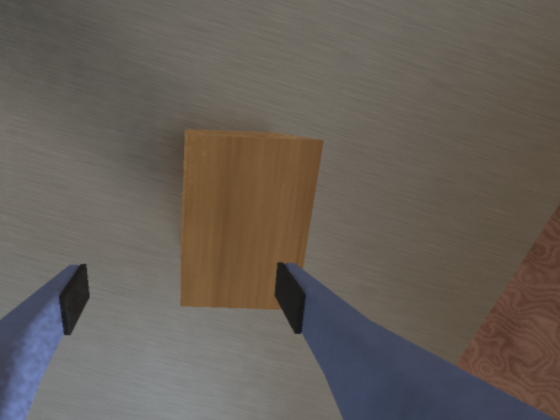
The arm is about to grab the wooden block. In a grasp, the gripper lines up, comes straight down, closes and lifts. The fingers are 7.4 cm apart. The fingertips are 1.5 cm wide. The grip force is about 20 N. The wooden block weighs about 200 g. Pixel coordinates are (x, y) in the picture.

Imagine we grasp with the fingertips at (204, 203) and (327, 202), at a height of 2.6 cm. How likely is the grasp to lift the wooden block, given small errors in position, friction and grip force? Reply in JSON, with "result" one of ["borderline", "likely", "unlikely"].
{"result": "unlikely"}
